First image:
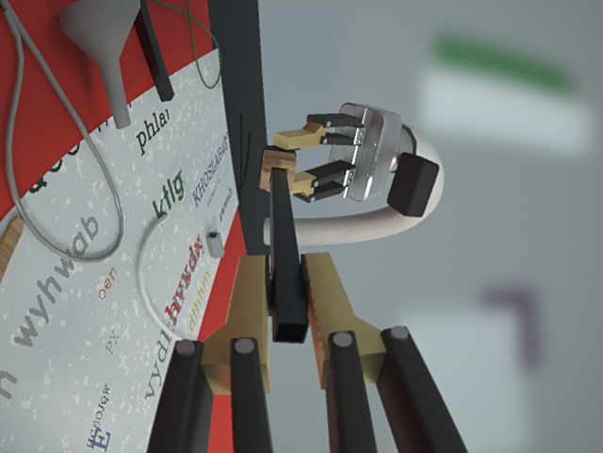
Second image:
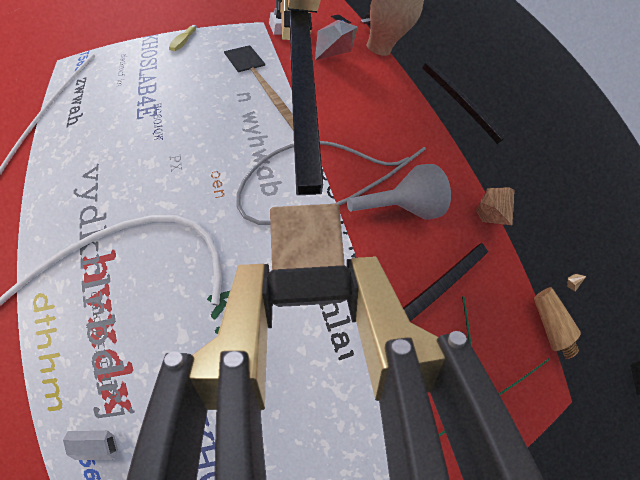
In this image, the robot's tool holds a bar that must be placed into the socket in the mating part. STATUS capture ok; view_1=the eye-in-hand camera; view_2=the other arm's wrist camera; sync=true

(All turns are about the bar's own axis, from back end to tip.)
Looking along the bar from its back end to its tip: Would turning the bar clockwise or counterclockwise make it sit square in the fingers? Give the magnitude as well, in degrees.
counterclockwise, 9.9°
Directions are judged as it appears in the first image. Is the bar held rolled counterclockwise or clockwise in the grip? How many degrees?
clockwise, 9.9°
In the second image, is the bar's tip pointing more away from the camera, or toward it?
toward
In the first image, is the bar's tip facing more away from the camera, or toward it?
away
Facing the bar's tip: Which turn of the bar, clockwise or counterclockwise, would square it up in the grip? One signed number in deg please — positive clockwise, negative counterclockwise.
9.9
